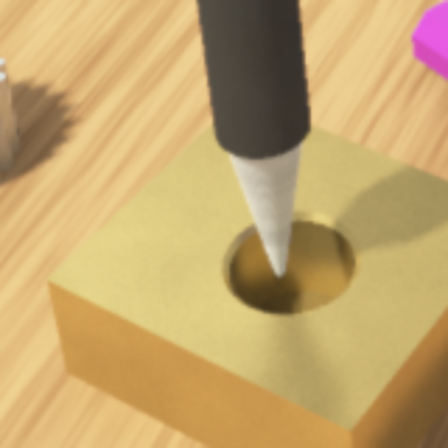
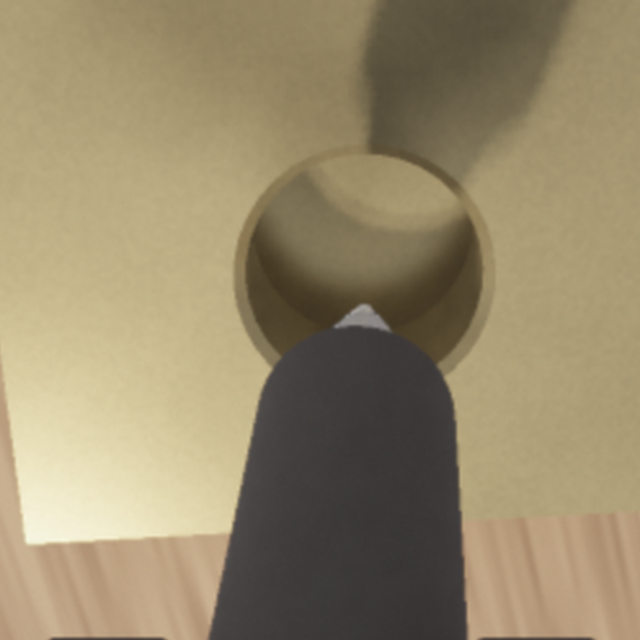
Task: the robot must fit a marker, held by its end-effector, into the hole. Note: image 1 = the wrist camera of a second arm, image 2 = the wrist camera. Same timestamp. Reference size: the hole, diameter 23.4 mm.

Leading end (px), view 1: (280,272)
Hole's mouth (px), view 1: (291,261)
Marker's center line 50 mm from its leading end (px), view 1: (254,55)
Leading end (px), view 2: (364,312)
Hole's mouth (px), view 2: (364,278)
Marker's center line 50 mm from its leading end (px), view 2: (350,487)
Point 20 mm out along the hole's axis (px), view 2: (366,340)
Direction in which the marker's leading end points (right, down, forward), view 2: [0.04, -0.47, 0.88]
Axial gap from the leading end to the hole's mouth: 0.2 mm
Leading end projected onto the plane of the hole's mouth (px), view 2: (364,312)
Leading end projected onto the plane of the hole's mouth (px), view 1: (280,273)

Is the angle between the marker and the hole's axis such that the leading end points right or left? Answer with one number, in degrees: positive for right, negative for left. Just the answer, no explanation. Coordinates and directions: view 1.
0

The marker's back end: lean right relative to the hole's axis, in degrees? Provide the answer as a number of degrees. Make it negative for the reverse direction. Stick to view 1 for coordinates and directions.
0

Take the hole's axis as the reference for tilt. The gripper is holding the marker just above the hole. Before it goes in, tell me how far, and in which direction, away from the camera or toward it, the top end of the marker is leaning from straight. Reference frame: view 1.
2 degrees, away from the camera

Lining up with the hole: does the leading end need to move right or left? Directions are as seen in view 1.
Right

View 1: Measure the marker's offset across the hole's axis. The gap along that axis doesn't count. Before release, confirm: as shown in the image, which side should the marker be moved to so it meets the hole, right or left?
Right

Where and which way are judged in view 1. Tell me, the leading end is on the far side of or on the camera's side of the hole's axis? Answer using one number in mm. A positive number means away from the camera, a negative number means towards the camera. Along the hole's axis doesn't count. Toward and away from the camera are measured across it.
-2.4

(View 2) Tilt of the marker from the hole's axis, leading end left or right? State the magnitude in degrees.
Right, 2°

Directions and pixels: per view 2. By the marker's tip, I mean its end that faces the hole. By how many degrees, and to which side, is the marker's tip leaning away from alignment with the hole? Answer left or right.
2 degrees, right
